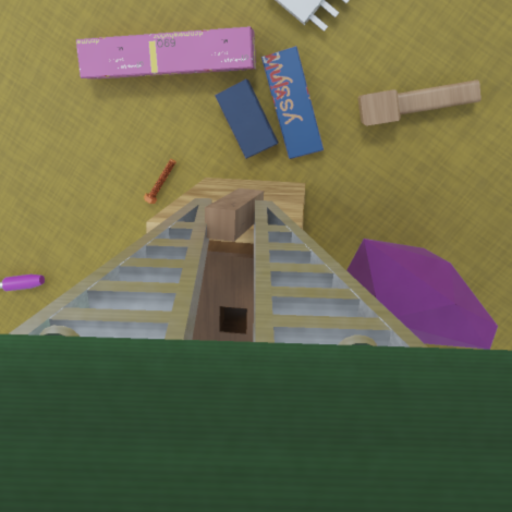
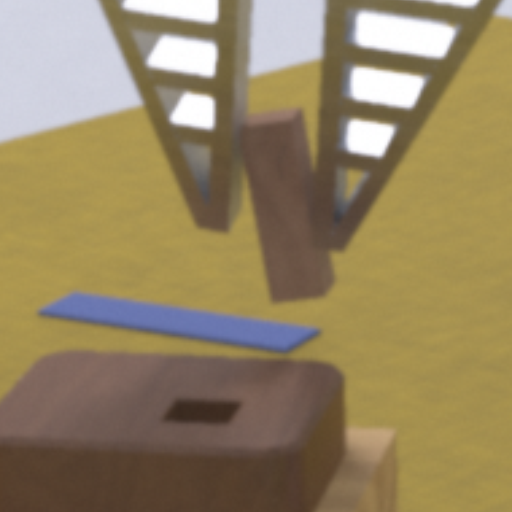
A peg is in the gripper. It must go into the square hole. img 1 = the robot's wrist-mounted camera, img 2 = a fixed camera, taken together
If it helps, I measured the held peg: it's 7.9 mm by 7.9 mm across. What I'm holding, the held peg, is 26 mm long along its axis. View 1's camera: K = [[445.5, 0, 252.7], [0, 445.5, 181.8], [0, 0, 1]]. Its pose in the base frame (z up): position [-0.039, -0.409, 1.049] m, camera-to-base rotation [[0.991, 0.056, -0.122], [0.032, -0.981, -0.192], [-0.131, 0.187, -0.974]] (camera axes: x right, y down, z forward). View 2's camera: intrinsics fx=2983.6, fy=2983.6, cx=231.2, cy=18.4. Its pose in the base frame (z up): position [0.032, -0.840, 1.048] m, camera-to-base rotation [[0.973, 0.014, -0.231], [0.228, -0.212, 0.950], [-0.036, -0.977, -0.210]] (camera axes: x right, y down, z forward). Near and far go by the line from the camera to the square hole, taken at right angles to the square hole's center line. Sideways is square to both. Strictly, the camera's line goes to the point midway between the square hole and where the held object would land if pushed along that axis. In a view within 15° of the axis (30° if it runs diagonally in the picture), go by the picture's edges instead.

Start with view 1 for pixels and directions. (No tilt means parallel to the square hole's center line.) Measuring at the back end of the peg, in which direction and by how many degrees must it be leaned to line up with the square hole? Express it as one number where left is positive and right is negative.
-9°
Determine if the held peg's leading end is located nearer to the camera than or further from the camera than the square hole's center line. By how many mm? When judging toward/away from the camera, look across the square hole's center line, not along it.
40 mm nearer
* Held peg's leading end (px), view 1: [250, 202]
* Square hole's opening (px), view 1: [233, 320]
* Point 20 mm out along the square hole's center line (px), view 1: [220, 355]
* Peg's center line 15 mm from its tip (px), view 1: [234, 213]
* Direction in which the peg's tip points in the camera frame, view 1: [0.29, -0.17, 0.94]
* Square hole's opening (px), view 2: [202, 410]
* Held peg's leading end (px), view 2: [303, 292]
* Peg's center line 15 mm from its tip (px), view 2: [284, 191]
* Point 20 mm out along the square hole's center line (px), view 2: [196, 263]
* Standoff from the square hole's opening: 3 mm
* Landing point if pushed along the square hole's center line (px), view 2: [304, 316]
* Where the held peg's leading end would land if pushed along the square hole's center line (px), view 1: [252, 199]
